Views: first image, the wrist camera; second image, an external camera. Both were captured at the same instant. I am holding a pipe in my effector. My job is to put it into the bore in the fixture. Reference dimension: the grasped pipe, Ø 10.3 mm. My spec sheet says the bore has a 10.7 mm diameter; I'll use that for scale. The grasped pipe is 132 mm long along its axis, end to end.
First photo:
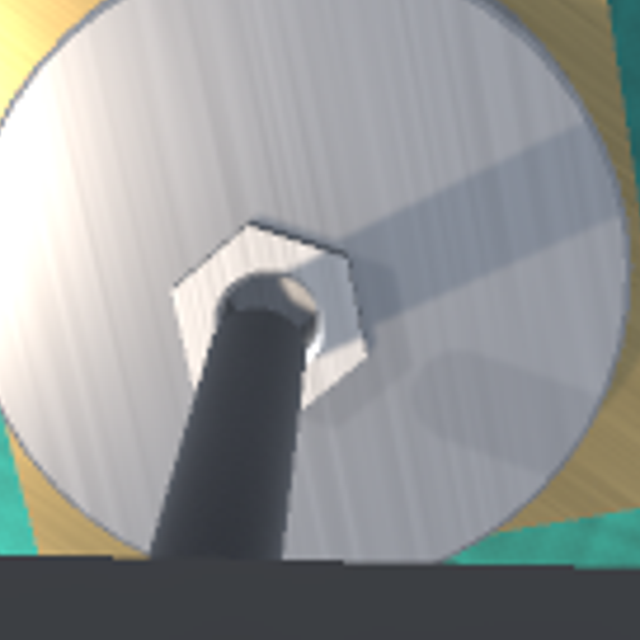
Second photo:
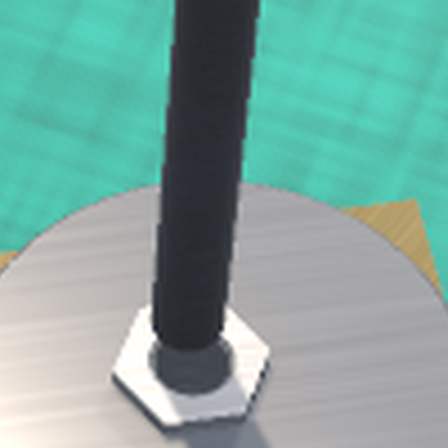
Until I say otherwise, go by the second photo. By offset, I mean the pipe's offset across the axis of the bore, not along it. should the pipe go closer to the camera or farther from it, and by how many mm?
closer to the camera, 0.8 mm
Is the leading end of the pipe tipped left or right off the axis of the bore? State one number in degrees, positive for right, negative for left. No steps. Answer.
-1
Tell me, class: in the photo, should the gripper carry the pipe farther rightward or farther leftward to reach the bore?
It should carry it farther rightward.
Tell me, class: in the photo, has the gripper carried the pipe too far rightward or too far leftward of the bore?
It has carried it too far leftward.
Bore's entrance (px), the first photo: [269, 324]
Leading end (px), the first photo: [257, 355]
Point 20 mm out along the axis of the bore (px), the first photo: [259, 378]
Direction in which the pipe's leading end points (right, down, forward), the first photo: [0.04, -0.28, 0.96]
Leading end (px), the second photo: [187, 320]
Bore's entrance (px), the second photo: [191, 360]
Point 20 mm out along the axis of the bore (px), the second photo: [197, 280]
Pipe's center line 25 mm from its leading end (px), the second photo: [197, 216]
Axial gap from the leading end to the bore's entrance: 8.8 mm
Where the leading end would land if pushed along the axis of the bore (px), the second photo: [185, 355]
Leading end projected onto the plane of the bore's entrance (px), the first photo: [261, 332]
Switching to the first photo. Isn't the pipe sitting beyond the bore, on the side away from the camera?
Yes
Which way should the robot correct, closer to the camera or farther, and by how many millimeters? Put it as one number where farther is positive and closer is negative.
-1.1 mm
